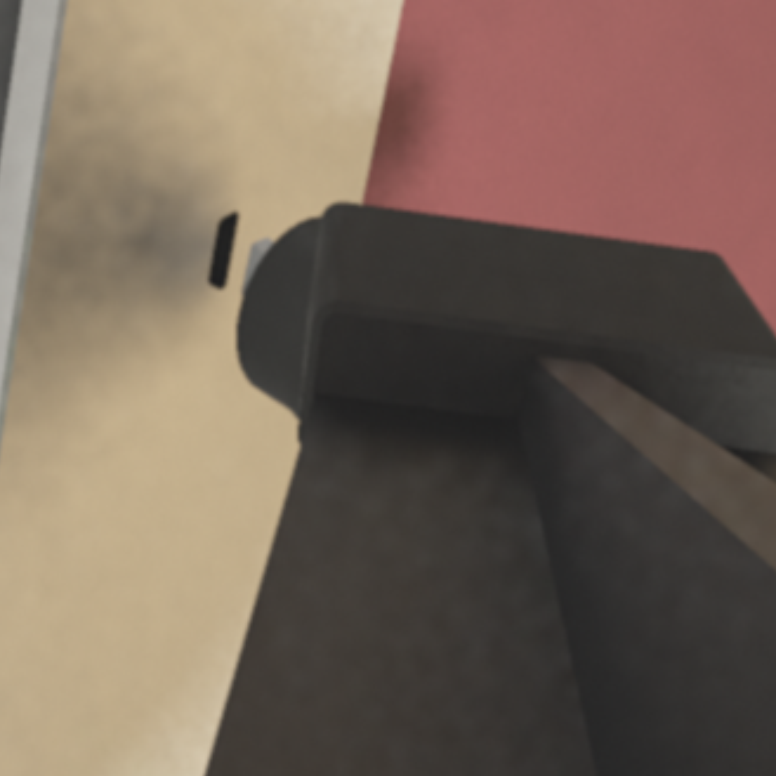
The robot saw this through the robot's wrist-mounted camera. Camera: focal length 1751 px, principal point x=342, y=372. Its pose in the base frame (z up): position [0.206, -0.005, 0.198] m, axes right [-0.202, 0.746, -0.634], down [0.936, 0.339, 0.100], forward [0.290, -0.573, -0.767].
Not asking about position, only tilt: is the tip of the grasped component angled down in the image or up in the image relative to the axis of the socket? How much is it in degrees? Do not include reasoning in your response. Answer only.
up, 11°

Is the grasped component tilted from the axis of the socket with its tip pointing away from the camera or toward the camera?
away

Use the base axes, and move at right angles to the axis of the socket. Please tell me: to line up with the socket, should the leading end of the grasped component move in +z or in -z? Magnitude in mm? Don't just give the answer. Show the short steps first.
Move down in the image ≈ -0.4 mm, along [0.95, 0.01, 0.30]
Move away from the camera ≈ -1.8 mm, along [0.30, 0.00, -0.95]
z: -0.4 × 0.3 + -1.8 × -0.95 = 1.6 mm
Answer: +z, 1.6 mm

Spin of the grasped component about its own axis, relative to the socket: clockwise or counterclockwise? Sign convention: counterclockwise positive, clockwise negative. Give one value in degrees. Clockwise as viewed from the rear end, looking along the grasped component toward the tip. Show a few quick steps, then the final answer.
Across its tip, its midline runs from x=246, y=299 to x=260, y=237
Matched to the socket, that would run from x=244, y=299 to x=262, y=237
So it's rolled about 5° counterclockwise
Answer: 5

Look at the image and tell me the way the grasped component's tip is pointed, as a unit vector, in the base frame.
[-0.12, -0.97, -0.23]

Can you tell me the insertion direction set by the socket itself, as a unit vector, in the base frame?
[0.01, -1.00, 0.00]

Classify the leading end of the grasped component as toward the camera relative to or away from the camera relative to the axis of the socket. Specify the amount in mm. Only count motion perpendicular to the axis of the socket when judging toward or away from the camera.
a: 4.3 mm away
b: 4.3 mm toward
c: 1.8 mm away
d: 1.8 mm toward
c

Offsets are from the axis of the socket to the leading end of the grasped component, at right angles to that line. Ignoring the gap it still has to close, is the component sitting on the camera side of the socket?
No

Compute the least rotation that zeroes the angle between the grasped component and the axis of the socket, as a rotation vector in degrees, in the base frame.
[-13, 0, 8]

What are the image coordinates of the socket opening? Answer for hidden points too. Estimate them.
x=223, y=251

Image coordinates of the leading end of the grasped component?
x=253, y=268

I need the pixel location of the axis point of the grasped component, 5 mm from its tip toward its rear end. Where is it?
x=286, y=296

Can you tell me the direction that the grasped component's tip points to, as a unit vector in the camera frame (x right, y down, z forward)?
[-0.55, -0.46, 0.69]

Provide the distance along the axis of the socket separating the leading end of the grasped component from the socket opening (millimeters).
2.0 mm

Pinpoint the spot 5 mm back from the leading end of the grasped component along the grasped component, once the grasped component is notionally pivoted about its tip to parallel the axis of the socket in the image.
x=299, y=287

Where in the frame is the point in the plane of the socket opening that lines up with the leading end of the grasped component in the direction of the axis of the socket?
x=234, y=261
